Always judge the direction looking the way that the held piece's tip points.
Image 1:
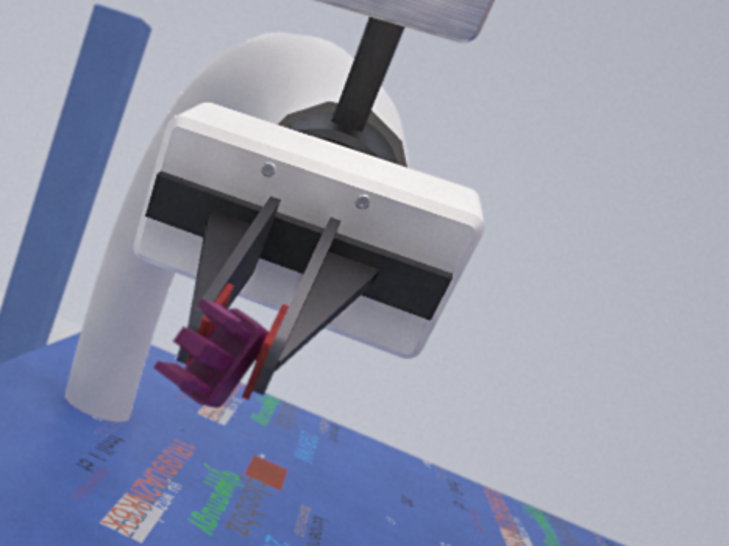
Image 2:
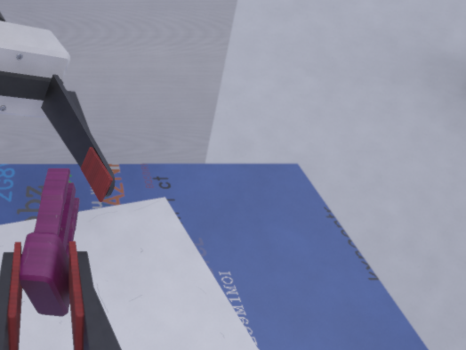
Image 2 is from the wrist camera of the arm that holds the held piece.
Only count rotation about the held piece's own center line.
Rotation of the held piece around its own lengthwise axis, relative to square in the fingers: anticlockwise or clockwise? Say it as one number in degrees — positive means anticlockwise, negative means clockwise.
14
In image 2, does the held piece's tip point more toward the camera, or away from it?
away
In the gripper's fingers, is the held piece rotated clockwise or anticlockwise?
anticlockwise
